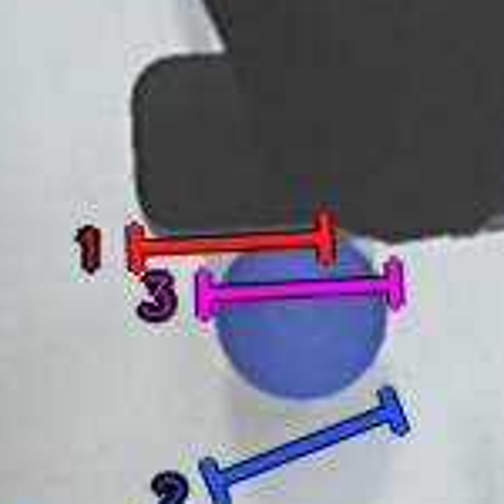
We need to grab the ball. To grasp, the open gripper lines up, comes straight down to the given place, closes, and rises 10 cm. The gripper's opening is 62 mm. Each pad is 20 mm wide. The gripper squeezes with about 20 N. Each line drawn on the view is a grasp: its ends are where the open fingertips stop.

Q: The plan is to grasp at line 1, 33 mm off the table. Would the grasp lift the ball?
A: No
